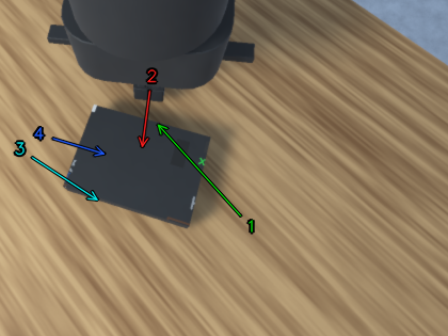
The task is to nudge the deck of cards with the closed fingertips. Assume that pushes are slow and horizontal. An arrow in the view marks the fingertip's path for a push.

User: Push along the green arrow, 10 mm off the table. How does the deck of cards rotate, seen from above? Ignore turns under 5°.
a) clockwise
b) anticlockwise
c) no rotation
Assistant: b
